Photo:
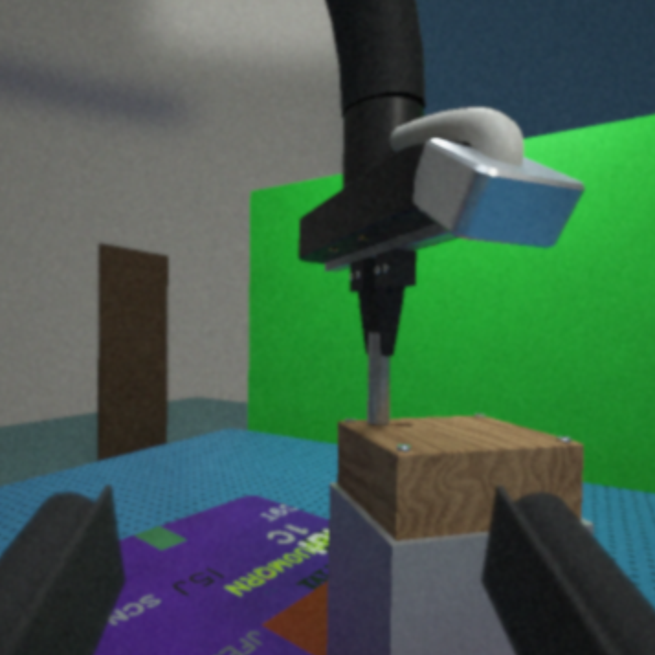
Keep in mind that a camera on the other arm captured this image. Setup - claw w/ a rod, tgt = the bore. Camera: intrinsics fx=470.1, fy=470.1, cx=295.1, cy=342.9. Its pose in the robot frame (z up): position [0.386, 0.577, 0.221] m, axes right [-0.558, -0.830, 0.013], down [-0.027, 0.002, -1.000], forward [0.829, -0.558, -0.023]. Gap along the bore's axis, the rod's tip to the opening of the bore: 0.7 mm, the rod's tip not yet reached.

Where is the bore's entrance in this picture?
(400, 423)
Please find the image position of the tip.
(378, 424)
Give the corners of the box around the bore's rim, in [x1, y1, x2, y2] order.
[388, 421, 411, 426]
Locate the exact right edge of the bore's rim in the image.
(411, 424)
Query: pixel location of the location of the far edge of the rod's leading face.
(378, 422)
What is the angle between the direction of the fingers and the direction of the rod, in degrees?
0°
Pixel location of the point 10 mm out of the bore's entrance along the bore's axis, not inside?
(400, 405)
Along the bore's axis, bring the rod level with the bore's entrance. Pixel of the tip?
(378, 425)
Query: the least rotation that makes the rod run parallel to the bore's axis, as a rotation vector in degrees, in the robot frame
[0, 0, 0]
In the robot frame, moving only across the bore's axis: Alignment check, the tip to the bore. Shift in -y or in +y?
-y
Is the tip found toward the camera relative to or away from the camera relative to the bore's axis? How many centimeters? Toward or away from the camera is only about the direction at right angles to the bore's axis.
Can't tell exactly from this view: somewhere between 2.30 cm toward and 0.10 cm toward. A closer look or another angle would help.
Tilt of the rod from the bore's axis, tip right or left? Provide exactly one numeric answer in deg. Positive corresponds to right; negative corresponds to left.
0
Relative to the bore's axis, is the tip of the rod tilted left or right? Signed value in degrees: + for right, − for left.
0
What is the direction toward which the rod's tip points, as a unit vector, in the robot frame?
[0.00, 0.00, -1.00]
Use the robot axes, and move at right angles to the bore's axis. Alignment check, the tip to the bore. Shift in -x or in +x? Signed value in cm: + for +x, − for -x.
-0.32
